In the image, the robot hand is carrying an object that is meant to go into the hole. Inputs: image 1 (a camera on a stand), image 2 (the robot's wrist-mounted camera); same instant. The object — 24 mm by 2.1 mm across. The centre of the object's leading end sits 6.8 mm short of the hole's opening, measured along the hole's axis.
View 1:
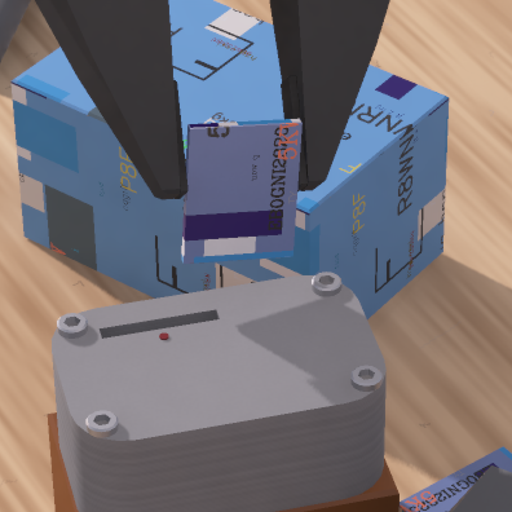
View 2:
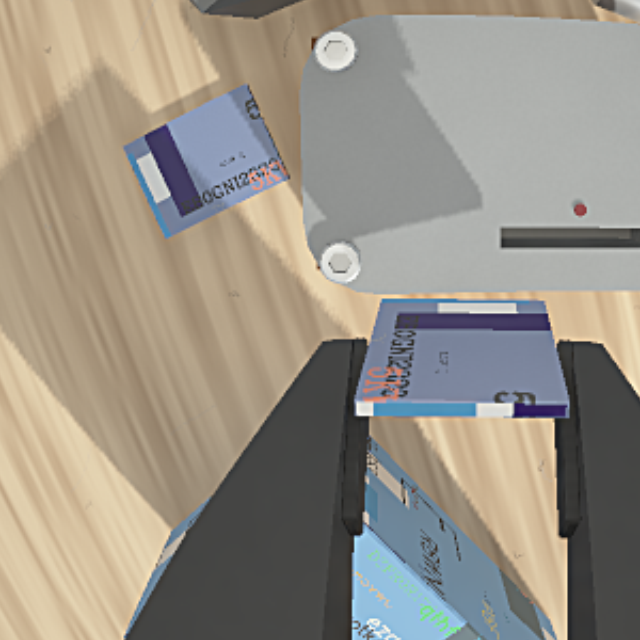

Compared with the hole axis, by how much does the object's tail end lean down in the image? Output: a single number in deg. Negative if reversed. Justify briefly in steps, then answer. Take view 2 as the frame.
Leading end at x=462, y=305
30 mm back along its center line: x=461, y=401
If it were straight, that would be at x=491, y=362
The difference has a component of 39.6 px down in the image
At about 8.47 px/mm, that's 39.6 / 8.47 = 4.7 mm
Its tail end leans asin(4.7 / 30) = 9° that way, so its leading end points up in the image
So: 9
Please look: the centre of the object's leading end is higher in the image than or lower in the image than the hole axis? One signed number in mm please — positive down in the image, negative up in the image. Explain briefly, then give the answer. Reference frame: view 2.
Leading end at x=462, y=305, hole at x=579, y=238
Gap along the axis ≈ 6.8 mm
Pushed straight in, it lands at x=458, y=296
Its miss has a component of 57.5 px down in the image
Scale that way ≈ 6.29 px/mm
Offset = 57.5 / 6.29 = 9.1 mm
So: 9.1
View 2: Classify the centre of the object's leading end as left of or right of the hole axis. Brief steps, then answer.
Leading end at x=462, y=305, hole at x=579, y=238
Gap along the axis ≈ 6.8 mm
Pushed straight in, it lands at x=458, y=296
Its miss has a component of 120.4 px left
Scale that way ≈ 6.3 px/mm
Offset = 120.4 / 6.3 = 19.1 mm
So: Left
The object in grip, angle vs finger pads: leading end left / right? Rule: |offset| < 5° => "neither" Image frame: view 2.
neither
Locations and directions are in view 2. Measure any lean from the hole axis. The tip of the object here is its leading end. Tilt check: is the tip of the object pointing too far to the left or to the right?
right
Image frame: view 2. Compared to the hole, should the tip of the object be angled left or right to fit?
Left.
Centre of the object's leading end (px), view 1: x=237, y=258
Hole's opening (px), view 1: x=159, y=324
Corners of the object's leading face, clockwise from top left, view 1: x=181, y=260, x=290, y=252, x=293, y=257, x=183, y=264
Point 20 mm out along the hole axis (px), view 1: x=156, y=249
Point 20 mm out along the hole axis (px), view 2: x=616, y=257
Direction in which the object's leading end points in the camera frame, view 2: [0.01, -0.47, 0.88]
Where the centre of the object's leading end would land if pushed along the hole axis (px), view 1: x=238, y=283
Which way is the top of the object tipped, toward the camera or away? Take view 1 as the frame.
away
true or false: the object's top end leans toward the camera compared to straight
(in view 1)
false
